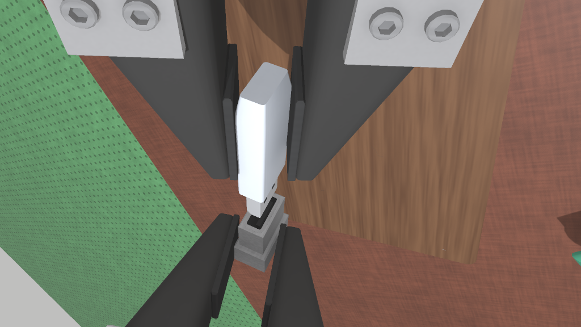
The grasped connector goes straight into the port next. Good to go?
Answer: Yes. It's lined up and straight, so guide it straight in.
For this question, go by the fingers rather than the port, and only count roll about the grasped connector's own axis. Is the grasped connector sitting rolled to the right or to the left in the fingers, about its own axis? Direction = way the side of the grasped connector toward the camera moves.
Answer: Left
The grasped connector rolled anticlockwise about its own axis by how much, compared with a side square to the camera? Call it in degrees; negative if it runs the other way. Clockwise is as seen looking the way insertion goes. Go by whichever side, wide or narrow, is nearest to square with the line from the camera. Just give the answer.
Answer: -25
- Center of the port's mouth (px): [262, 211]
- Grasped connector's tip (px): [262, 199]
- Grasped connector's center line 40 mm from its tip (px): [263, 110]
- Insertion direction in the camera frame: [-0.06, 0.58, 0.81]
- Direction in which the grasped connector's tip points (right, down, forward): [-0.06, 0.58, 0.81]
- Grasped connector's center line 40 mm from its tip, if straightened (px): [263, 110]
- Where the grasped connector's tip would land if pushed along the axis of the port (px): [262, 210]
